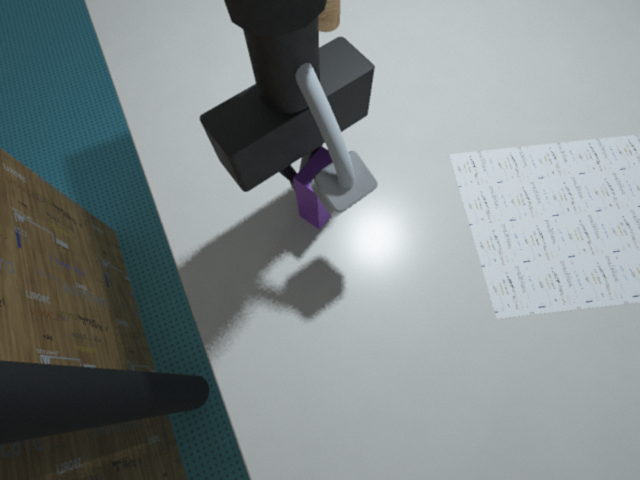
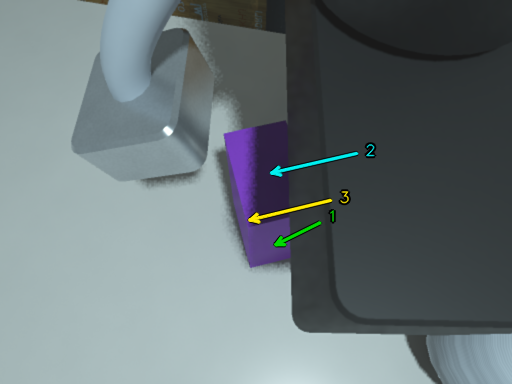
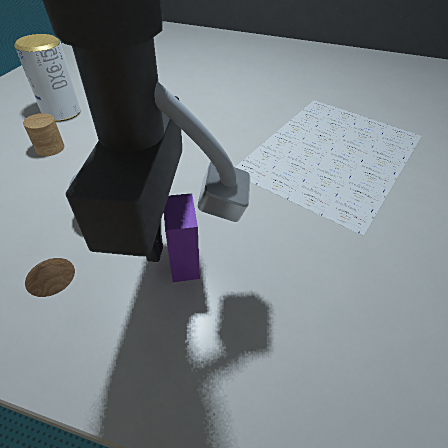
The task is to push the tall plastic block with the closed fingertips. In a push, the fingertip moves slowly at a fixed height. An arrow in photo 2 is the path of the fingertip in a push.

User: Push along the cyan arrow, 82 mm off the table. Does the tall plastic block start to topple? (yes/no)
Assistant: yes
